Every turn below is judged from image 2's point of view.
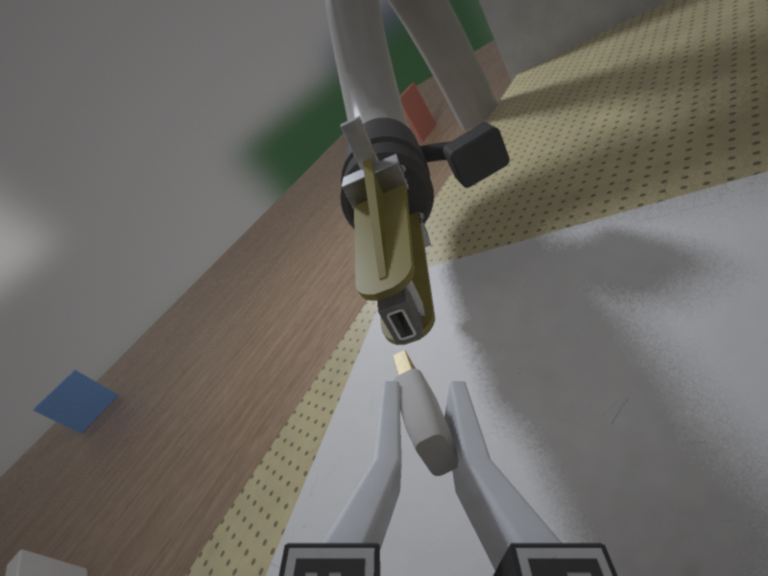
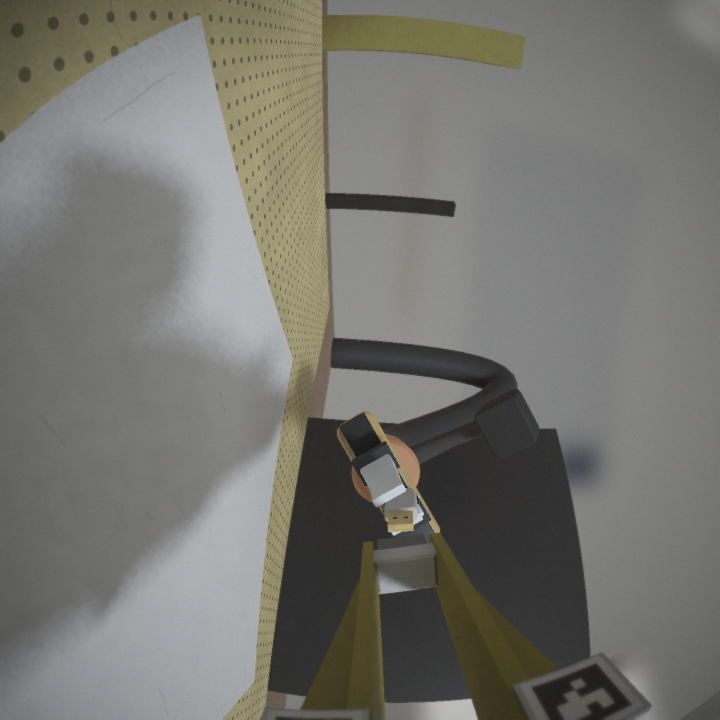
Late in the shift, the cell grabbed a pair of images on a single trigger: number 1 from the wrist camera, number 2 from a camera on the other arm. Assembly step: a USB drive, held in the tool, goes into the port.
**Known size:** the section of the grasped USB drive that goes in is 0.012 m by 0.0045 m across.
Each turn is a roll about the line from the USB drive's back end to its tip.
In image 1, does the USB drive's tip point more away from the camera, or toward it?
Away

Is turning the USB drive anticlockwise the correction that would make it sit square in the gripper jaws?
Yes
